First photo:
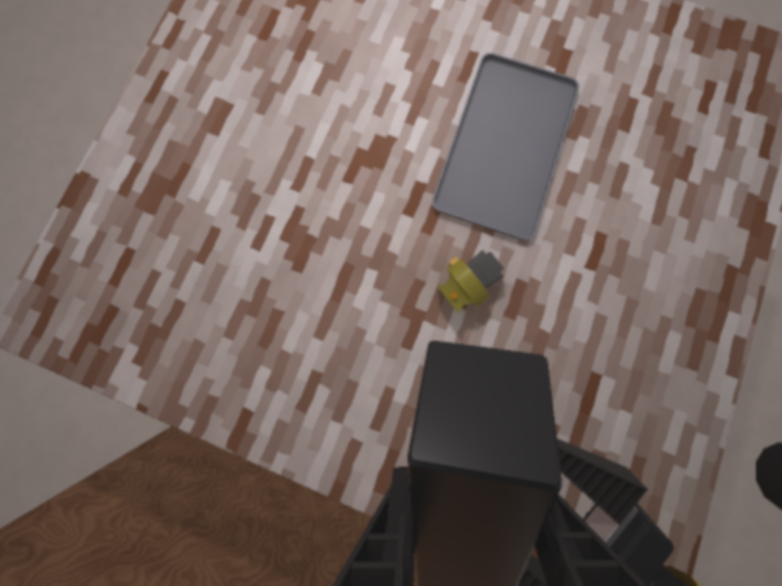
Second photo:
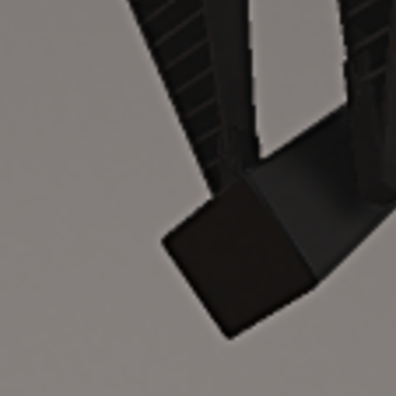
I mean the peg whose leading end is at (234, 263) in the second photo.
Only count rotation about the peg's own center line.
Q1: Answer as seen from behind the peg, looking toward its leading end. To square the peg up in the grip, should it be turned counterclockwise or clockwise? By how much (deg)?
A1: 10° counterclockwise

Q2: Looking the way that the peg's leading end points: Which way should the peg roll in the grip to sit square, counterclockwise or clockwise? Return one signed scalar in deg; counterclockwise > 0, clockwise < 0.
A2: +10

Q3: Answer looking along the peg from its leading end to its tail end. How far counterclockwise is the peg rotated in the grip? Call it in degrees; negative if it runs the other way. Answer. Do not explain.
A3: +10

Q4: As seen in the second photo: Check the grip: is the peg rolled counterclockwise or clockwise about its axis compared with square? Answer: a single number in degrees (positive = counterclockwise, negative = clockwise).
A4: +10
